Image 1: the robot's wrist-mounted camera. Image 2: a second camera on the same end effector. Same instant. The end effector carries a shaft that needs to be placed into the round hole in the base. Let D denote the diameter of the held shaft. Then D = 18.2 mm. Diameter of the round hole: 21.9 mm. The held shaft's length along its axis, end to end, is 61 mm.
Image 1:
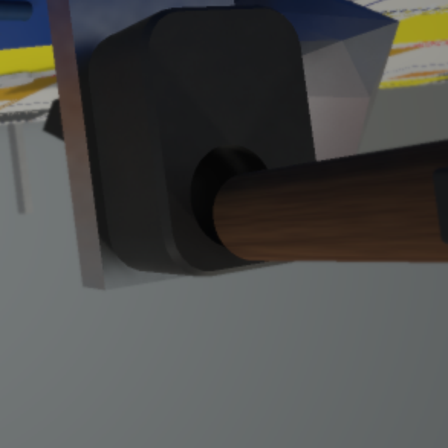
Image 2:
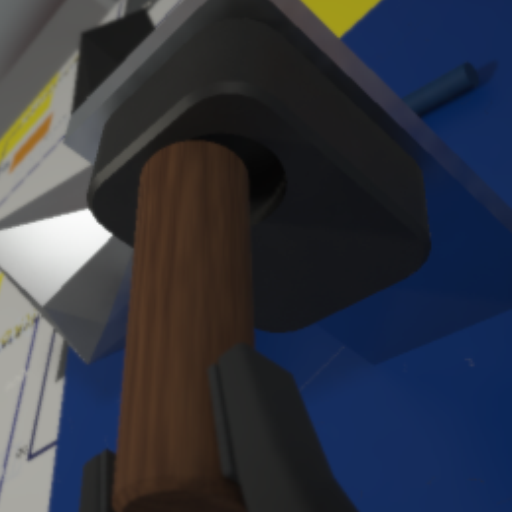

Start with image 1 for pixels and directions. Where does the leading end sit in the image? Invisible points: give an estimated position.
[246, 217]

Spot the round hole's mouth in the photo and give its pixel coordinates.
[233, 196]

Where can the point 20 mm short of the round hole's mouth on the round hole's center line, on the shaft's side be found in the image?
[332, 190]

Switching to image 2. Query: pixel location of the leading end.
[193, 179]

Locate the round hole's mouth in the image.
[221, 185]

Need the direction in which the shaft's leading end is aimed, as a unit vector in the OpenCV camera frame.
[0.09, -0.81, 0.58]

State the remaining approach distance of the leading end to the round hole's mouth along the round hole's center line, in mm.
1 mm

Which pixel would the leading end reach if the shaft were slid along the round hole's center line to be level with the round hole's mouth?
[194, 176]

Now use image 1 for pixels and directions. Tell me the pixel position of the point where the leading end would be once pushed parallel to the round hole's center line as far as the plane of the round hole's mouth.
[243, 217]

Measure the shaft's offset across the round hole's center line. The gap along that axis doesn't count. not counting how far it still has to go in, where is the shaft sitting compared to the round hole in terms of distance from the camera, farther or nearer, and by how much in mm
farther, 2 mm

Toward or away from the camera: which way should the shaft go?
Toward the camera

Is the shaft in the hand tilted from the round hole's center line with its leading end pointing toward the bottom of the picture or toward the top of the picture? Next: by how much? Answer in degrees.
down, 3 deg

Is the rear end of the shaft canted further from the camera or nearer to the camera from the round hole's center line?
nearer

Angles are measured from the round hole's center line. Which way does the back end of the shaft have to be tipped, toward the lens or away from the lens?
Away from the lens

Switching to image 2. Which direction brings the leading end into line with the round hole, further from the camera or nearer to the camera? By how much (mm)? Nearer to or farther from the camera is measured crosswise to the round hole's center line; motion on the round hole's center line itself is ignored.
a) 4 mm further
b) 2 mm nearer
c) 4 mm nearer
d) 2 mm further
d
